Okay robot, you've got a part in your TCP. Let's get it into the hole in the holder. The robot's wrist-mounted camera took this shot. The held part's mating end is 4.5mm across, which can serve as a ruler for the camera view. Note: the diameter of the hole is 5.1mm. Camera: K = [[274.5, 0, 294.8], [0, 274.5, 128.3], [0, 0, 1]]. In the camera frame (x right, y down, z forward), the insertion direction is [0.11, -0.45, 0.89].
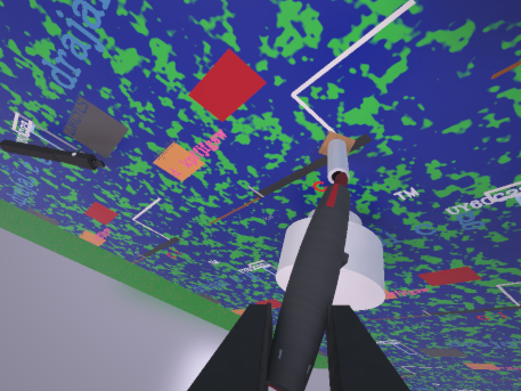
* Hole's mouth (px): x=338, y=177
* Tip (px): x=343, y=174
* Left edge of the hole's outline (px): x=331, y=177
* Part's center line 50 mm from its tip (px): x=298, y=331
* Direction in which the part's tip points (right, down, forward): [0.33, -0.59, 0.74]
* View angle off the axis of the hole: 36 deg
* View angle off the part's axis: 47 deg
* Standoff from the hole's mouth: 0.9 mm
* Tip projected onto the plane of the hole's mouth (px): x=343, y=172
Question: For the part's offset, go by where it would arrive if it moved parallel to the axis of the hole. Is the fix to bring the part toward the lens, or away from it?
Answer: Away from the lens, 1.8 mm.
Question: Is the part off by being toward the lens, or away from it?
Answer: Toward the lens, 1.8 mm.
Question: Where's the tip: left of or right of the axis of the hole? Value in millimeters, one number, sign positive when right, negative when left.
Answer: 1.7
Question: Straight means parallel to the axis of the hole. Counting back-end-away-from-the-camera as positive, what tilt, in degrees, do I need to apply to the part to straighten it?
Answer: -10 degrees
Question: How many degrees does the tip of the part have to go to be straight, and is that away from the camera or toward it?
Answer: 10°, away from the camera
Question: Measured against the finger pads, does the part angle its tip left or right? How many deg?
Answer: Right, 19 deg
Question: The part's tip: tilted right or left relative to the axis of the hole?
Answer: Right
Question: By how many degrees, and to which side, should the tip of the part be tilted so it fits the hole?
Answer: 14° to the left
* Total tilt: 17 deg
